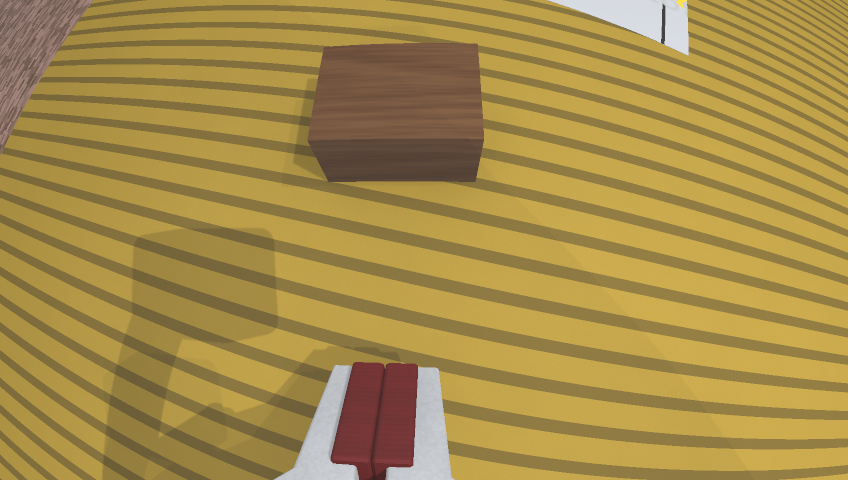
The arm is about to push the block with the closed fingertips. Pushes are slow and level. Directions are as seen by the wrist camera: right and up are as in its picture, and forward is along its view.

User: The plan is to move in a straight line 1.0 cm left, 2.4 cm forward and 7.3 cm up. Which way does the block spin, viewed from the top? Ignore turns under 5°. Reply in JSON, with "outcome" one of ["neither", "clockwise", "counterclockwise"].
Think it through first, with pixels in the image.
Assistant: The push goes from [387, 391] to [357, 94].
In the image, it goes mostly up.
The center of mass is at [400, 112]. Projected to the push's height, it's at [398, 98].
The push's line passes left of the center of mass.
Pushing up, left of the center of mass, turns it clockwise.
Answer: {"outcome": "clockwise"}

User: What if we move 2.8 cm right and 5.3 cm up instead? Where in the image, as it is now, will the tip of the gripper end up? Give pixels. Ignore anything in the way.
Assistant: [514, 145]

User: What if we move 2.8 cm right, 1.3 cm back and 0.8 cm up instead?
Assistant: [527, 370]

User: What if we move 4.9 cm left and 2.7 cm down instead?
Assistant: [202, 472]
